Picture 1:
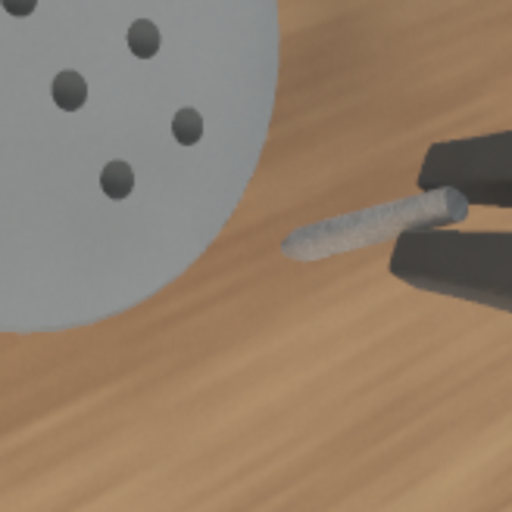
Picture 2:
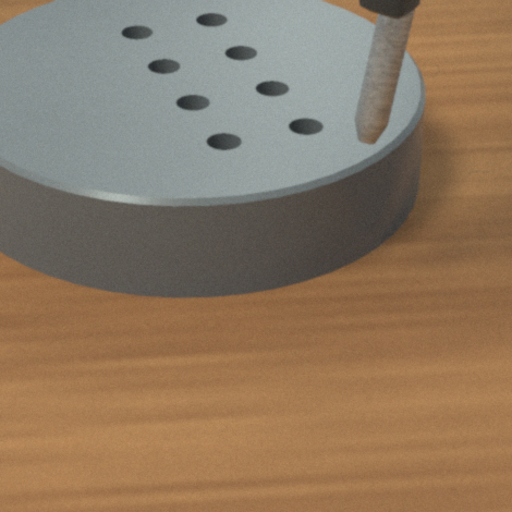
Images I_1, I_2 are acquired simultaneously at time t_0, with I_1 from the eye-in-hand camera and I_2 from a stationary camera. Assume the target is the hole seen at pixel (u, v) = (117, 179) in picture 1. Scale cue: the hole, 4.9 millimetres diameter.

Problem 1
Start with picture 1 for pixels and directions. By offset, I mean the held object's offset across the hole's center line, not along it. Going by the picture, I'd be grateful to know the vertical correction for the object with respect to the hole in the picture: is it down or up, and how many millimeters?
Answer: Up, 7.1 mm
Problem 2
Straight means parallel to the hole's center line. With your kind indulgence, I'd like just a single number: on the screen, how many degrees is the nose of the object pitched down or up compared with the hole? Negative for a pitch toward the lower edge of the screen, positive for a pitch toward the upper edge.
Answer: -15°
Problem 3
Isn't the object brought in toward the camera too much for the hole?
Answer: No
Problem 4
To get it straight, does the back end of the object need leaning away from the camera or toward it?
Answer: Toward the camera
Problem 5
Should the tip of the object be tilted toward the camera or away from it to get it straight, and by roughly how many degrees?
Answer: Away from the camera, 7°
